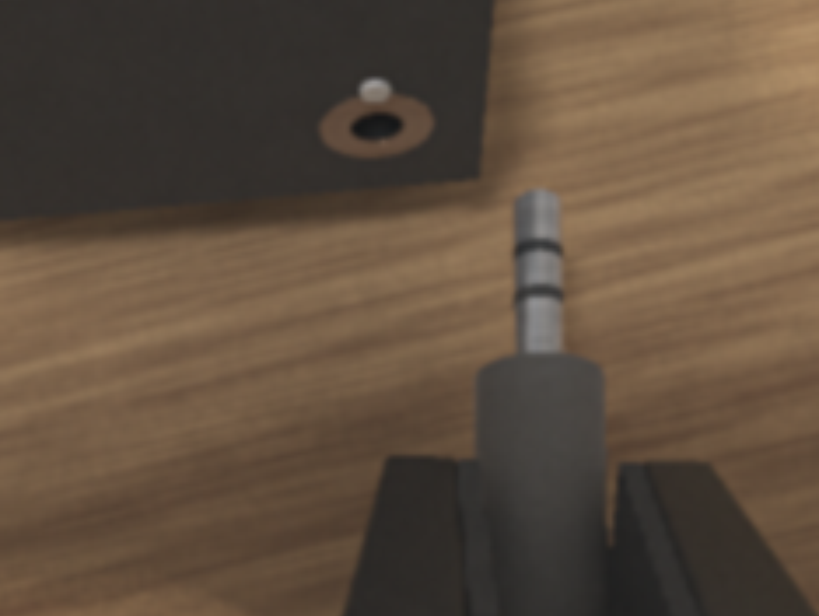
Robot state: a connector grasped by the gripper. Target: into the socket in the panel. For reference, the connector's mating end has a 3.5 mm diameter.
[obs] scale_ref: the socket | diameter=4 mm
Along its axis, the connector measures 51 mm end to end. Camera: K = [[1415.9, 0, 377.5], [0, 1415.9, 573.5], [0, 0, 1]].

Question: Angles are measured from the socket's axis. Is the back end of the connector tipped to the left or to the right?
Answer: left
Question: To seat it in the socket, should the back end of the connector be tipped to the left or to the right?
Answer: right
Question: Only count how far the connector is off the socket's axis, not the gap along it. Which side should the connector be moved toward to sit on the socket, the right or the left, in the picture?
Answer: left
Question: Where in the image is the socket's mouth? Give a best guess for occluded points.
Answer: x=376, y=126
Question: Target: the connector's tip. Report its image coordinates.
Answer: x=537, y=197
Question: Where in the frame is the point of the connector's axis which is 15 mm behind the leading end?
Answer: x=539, y=391
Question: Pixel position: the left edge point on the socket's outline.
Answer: x=349, y=130
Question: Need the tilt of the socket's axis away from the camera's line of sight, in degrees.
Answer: 59
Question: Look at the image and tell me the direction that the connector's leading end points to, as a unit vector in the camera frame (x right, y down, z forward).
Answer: [0.02, -0.96, 0.26]
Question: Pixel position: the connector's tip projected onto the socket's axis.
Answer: x=384, y=209
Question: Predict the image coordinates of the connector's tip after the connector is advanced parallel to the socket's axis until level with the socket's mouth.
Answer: x=527, y=114
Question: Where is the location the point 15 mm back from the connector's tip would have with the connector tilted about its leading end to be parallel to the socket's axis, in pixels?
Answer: x=560, y=393
